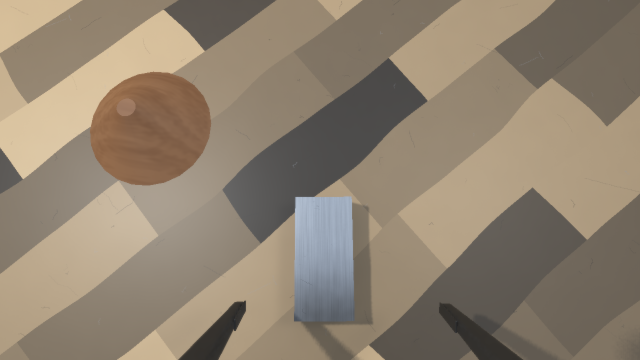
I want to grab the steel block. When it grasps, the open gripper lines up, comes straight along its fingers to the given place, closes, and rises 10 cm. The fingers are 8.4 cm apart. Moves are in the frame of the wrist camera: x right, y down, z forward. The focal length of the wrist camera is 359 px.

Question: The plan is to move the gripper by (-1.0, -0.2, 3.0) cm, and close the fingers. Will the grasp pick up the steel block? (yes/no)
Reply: yes
